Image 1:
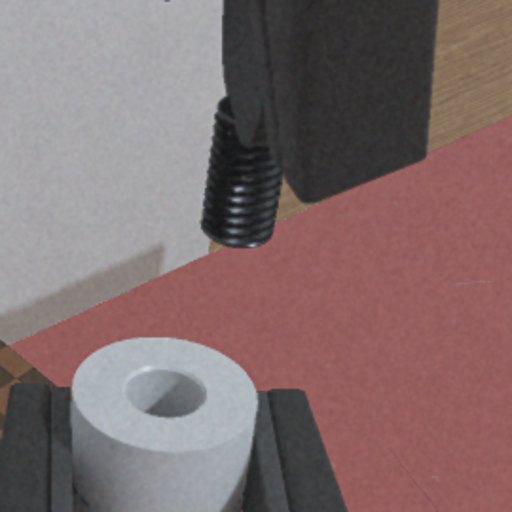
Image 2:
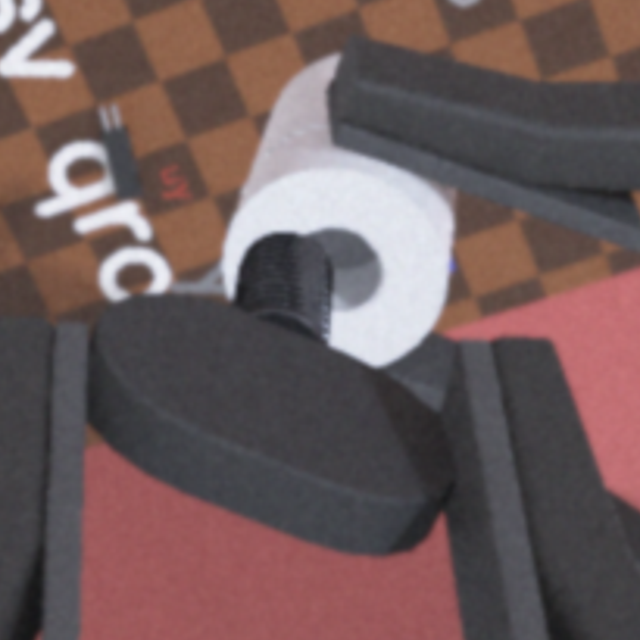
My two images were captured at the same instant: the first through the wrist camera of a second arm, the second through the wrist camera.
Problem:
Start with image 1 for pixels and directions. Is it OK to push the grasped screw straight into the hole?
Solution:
Not yet. Tilt the grasped screw's back end 3° away from the camera, pivoting on its tip. Shift the grasped screw 6 mm left and 6 mm towards the camera. Then guide it straight in.
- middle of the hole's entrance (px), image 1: (164, 390)
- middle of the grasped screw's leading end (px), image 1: (236, 229)
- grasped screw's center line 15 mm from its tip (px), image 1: (256, 103)
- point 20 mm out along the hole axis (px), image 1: (179, 234)
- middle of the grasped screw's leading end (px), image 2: (285, 271)
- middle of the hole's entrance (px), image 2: (333, 272)
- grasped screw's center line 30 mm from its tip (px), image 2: (261, 464)
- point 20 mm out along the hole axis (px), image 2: (310, 375)
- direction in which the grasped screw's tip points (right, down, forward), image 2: [0.16, -0.35, 0.92]
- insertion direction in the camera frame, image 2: [0.22, -0.34, 0.92]
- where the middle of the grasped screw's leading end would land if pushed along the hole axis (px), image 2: (309, 188)
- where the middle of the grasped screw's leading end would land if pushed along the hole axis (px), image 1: (219, 364)
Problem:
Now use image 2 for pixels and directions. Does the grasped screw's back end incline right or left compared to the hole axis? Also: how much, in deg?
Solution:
right, 4°
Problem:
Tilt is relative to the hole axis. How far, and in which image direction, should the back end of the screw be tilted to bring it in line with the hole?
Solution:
4° to the left
